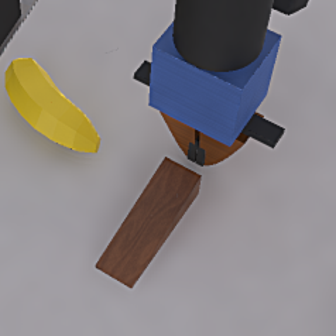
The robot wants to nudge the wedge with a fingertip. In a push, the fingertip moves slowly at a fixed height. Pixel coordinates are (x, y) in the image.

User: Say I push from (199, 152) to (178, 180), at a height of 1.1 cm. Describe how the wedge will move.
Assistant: It slides along with almost no turn.
